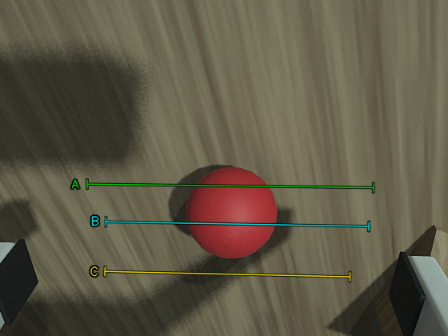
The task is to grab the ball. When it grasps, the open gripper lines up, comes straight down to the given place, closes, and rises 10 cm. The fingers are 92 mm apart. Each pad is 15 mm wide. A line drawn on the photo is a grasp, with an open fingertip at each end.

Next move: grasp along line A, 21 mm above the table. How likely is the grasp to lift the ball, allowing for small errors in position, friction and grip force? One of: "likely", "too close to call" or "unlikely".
unlikely
